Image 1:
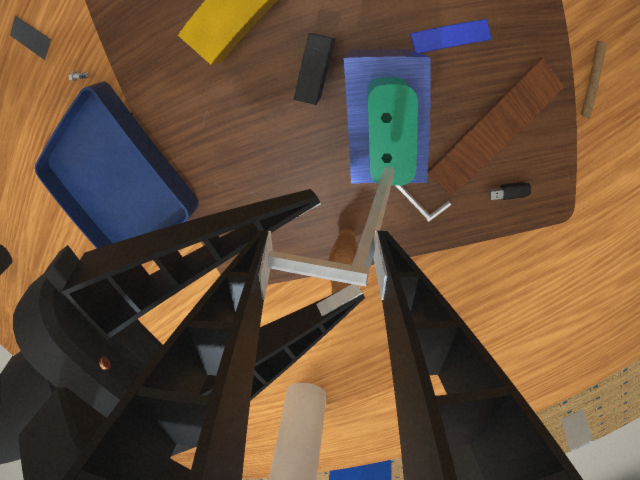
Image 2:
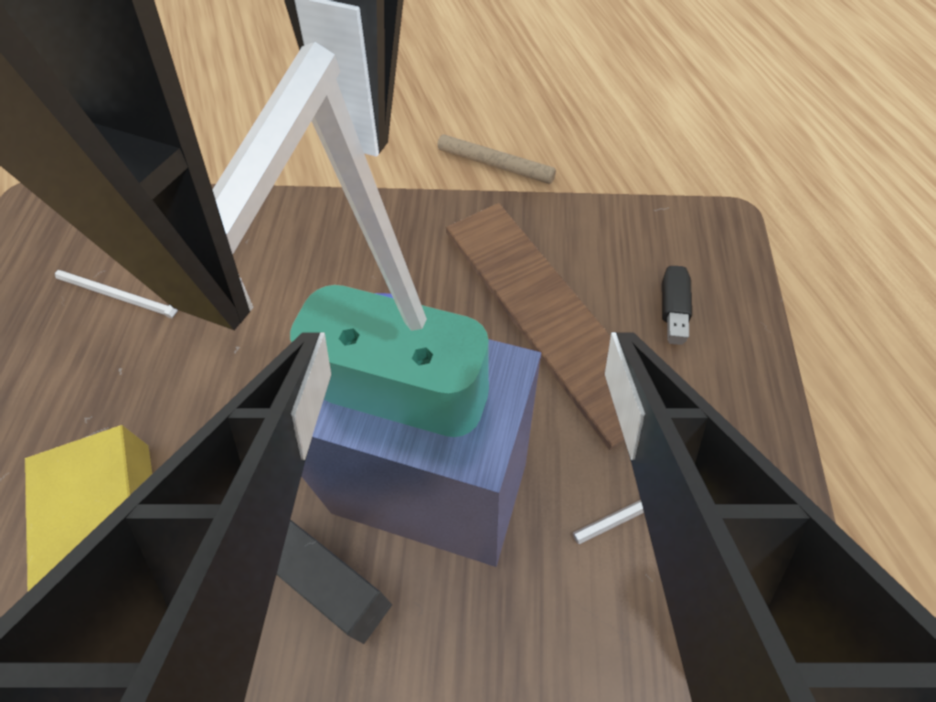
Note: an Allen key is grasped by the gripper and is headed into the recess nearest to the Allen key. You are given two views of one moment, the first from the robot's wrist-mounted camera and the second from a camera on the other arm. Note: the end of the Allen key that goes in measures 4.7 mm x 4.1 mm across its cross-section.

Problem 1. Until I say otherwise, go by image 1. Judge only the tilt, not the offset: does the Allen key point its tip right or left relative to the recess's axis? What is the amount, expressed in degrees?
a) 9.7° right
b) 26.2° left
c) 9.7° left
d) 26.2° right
a
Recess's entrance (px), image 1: [386, 158]
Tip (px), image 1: [389, 170]
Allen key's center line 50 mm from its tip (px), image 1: [369, 236]
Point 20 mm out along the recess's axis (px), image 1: [389, 175]
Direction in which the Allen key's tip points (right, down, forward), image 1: [0.28, -0.55, 0.79]
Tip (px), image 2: [415, 321]
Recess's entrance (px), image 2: [422, 356]
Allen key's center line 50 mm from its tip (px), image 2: [353, 173]
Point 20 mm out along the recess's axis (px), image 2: [413, 307]
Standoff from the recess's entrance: 14.8 mm
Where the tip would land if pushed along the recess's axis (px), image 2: [422, 356]
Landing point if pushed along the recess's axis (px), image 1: [386, 158]
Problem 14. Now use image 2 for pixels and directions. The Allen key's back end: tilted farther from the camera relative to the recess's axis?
No
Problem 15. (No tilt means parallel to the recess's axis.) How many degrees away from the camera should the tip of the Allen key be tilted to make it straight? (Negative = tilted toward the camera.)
-8.4°
